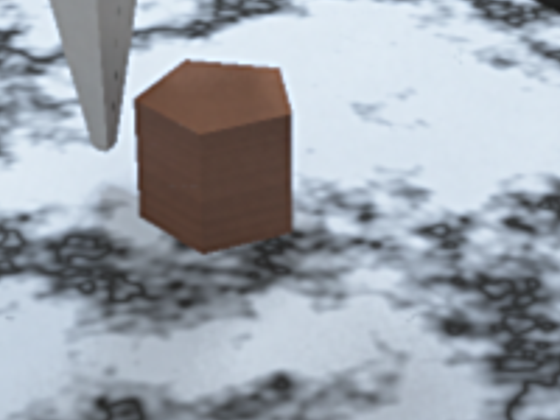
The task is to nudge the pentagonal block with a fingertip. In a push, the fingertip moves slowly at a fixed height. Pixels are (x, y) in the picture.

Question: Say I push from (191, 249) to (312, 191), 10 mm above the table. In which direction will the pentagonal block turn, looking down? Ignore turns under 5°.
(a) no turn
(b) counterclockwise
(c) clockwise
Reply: b
